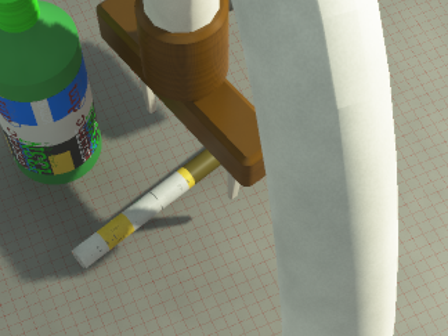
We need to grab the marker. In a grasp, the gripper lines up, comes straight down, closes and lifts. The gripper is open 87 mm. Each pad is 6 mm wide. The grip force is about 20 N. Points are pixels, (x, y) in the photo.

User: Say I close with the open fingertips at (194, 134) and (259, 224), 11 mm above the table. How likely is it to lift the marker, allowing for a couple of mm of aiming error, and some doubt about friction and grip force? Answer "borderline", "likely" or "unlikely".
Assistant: borderline
